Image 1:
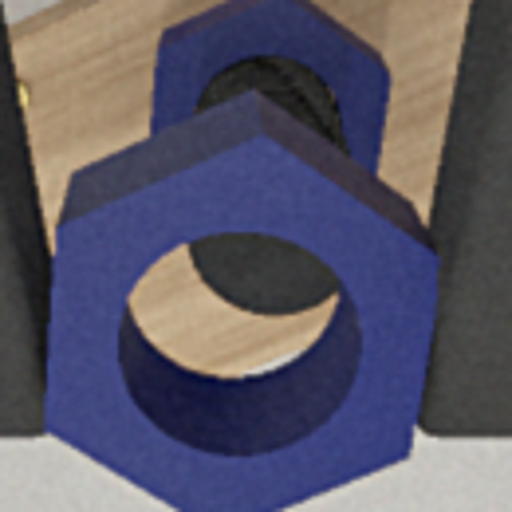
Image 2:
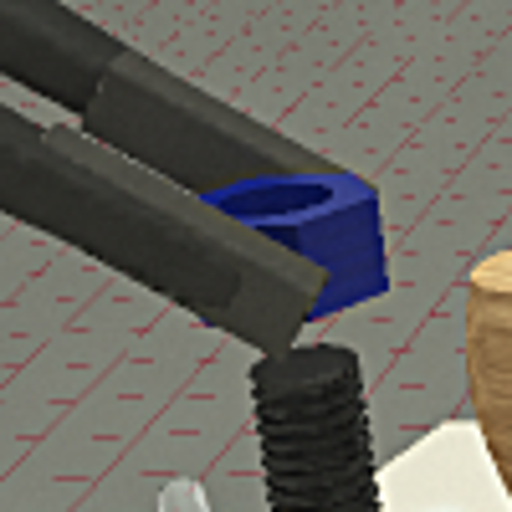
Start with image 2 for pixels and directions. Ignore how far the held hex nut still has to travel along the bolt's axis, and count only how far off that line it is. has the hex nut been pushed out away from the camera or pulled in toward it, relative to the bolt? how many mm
pulled in toward the camera, 4 mm
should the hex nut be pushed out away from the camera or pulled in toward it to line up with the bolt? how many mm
pushed out away from the camera, 4 mm
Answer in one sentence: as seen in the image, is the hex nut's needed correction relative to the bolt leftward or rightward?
Its needed correction is rightward.
